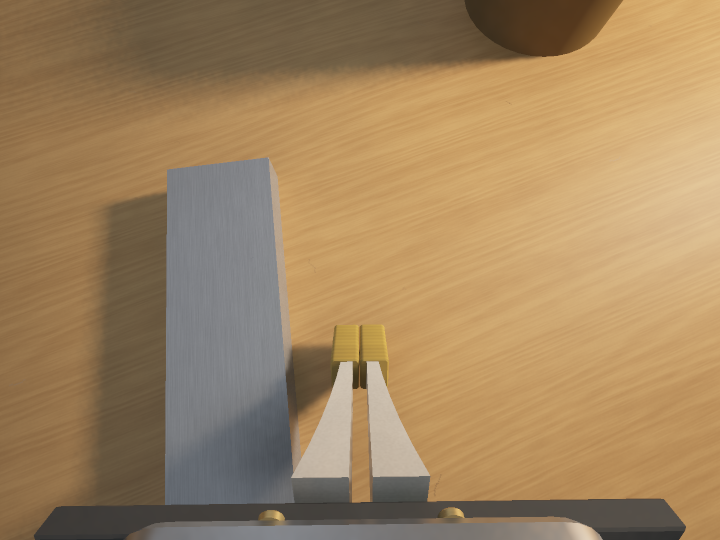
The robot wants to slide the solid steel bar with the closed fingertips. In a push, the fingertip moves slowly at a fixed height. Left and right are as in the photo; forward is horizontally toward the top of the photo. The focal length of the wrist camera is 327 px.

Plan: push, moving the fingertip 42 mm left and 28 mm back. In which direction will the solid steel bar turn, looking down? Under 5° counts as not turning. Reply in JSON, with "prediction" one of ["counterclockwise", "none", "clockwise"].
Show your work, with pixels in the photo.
The push goes from [359, 338] to [250, 413].
In the photo, it goes mostly left.
The center of mass is at [231, 320].
The push's line passes below the center of mass.
Pushing left, below the center of mass, turns it clockwise.
Answer: {"prediction": "clockwise"}

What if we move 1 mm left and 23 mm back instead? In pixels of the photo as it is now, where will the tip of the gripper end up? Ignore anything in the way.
[355, 398]
